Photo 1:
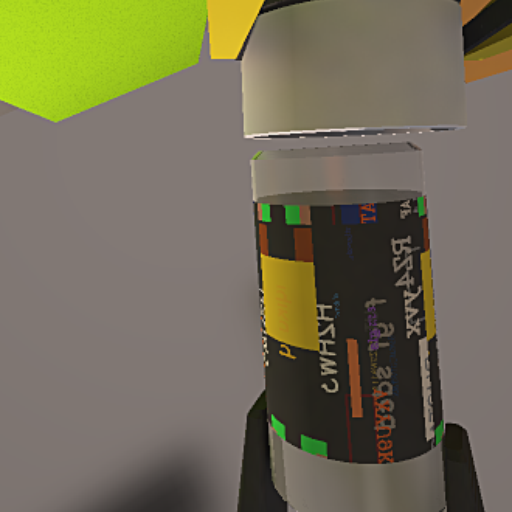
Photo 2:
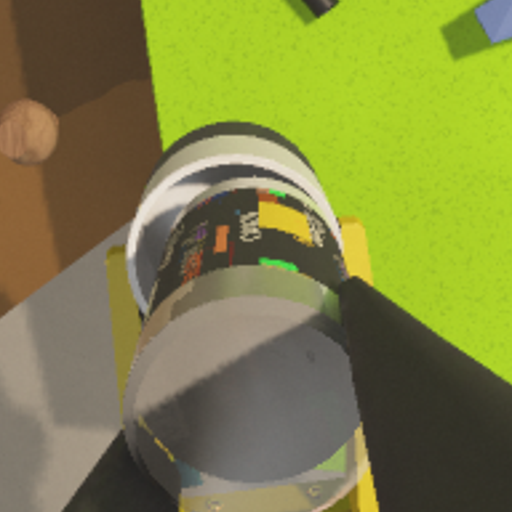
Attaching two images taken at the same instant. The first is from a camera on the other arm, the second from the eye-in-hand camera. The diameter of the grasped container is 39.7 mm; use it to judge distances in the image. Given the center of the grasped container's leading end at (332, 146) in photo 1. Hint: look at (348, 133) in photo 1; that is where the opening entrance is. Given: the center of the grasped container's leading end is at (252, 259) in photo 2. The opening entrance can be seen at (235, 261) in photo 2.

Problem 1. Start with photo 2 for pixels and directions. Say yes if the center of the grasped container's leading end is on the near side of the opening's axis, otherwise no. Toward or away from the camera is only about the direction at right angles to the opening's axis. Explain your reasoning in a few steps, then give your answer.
Photo 2: leading end at (252, 259), opening at (235, 261)
Photo 1: leading end at (332, 146), opening at (348, 133)
Let g be the gap along the axis, d the offset away from photo 2's camera, and s the offset to the right in photo 2
s ≈ 3.9 mm
In photo 2 it looks -0.2 mm out along the axis: 0.3 g + 0.95 d - 0.03 s = -0.2
In photo 1 it looks 3.0 mm out along the axis: 1.0 g - 0.03 d - 0.01 s = 3.0
Solving: g = 3.0 mm, d = -1.0 mm
Answer: yes

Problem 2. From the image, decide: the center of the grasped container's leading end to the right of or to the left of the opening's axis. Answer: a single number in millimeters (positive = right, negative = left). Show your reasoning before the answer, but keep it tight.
Leading end at (252, 259), opening at (235, 261)
Gap along the axis ≈ 3.0 mm
Pushed straight in, it lands at (251, 255)
Its miss has a component of 16.9 px right
Scale that way ≈ 4.35 px/mm
Offset = 16.9 / 4.35 = 3.9 mm
Answer: +3.9
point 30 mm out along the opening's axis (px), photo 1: (354, 258)
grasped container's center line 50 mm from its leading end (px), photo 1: (347, 355)
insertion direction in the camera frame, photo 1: [-0.04, -1.00, 0.03]
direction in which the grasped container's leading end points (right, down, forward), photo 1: [-0.06, -1.00, 0.03]
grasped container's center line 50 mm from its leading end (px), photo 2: (252, 346)
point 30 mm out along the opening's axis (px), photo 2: (236, 306)
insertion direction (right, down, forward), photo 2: [-0.03, -0.43, 0.90]
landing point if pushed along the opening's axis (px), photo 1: (331, 134)
